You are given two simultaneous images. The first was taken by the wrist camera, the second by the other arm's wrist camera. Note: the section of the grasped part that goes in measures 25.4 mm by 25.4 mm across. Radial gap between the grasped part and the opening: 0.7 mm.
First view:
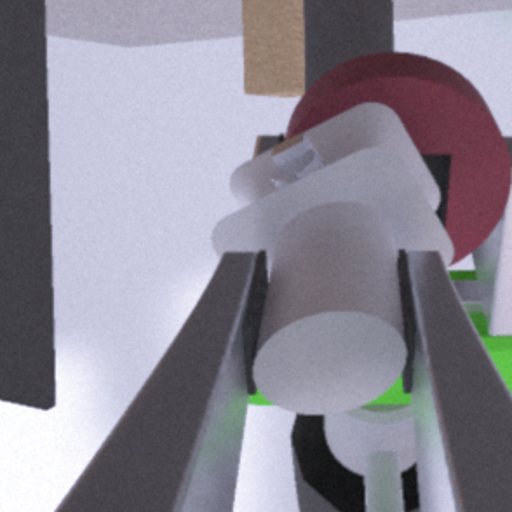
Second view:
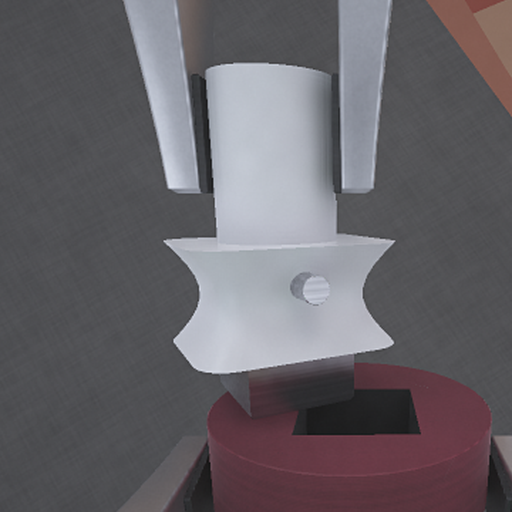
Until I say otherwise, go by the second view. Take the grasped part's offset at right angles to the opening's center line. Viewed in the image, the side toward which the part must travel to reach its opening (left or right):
Right
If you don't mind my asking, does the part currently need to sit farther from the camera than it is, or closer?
closer
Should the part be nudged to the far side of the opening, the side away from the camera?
No
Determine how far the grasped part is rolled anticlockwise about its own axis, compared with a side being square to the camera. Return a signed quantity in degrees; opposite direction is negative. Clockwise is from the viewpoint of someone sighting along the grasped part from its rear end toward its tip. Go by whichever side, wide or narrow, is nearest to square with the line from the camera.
20
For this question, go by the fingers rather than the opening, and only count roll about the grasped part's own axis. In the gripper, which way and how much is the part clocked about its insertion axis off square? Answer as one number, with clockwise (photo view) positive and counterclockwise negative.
-29°
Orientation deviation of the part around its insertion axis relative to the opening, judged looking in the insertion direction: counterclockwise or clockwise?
counterclockwise
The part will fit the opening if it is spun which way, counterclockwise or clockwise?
clockwise
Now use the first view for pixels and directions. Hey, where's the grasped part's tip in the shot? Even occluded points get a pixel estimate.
(336, 166)
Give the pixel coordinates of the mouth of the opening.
(400, 196)
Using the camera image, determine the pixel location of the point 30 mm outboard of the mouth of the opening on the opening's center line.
(410, 261)
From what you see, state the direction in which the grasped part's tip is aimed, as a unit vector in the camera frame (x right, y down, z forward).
[-0.03, -0.43, 0.90]
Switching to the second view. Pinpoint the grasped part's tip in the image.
(285, 392)
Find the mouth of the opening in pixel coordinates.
(357, 409)
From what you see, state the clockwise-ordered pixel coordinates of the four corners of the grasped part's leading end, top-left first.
(224, 386), (310, 371), (350, 399), (253, 419)
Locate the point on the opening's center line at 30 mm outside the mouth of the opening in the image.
(356, 280)
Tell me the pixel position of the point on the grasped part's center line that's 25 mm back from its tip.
(281, 293)
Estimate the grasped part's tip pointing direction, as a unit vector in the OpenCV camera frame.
[0.00, 0.97, 0.26]
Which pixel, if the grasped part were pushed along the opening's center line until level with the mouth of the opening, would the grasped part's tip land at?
(285, 394)
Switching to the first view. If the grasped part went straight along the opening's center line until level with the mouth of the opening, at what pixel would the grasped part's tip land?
(336, 166)
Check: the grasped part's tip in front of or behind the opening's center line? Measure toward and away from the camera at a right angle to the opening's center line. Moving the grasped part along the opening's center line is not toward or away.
In front
